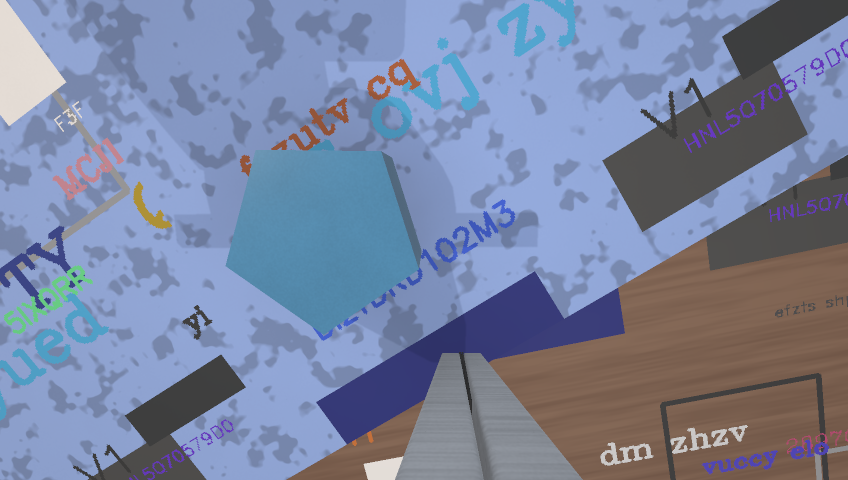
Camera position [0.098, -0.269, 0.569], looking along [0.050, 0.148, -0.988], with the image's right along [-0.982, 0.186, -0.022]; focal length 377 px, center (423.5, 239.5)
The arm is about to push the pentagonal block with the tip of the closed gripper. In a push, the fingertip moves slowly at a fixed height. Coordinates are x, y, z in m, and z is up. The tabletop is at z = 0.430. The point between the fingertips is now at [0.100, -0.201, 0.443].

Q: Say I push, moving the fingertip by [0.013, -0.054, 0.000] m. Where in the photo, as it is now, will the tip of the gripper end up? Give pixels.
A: [393, 230]

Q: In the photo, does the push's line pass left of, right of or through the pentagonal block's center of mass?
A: Right of it

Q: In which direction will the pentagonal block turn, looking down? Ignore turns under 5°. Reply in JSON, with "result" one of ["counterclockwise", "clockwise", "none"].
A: {"result": "counterclockwise"}

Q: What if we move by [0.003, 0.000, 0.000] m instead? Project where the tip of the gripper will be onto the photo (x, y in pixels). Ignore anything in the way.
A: [451, 373]

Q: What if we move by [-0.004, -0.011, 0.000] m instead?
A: [466, 340]

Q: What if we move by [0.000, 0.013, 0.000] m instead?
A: [467, 405]

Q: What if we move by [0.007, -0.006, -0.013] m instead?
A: [436, 344]
